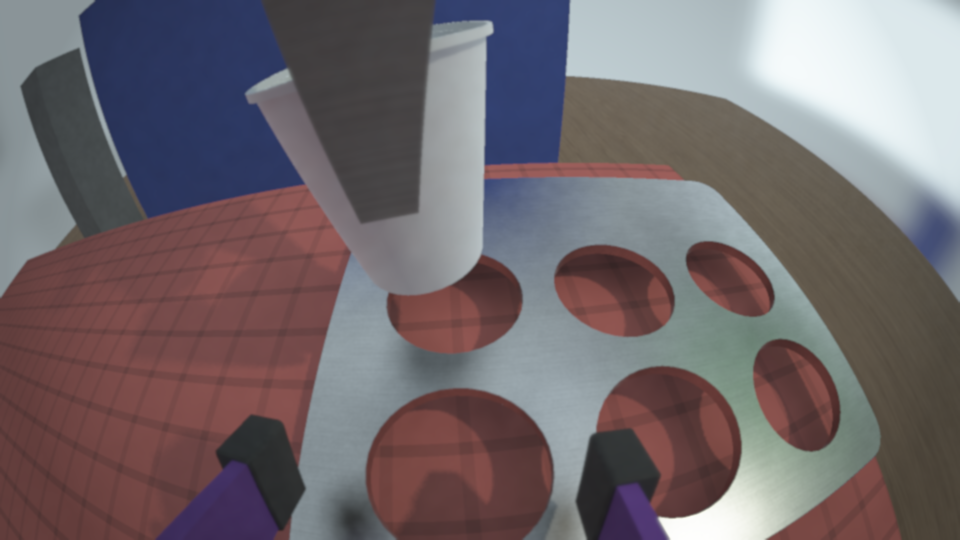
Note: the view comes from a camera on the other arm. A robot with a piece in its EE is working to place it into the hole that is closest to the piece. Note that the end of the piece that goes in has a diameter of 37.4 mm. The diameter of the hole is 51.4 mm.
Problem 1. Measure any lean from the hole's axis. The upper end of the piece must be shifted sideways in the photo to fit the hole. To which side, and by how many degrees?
Right, 6°

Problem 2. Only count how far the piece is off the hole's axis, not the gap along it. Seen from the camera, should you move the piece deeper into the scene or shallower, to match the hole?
Deeper

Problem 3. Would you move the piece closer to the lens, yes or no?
No

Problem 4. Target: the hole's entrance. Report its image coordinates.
(454, 295)

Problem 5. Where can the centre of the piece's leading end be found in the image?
(423, 249)

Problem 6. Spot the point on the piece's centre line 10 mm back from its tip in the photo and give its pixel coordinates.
(415, 224)

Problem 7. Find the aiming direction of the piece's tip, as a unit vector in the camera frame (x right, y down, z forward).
[0.13, 0.71, 0.70]

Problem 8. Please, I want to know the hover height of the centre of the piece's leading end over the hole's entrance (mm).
26

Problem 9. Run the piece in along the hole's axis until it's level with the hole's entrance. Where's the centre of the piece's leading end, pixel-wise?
(432, 305)

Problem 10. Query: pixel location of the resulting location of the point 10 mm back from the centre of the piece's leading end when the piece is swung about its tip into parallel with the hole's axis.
(418, 223)
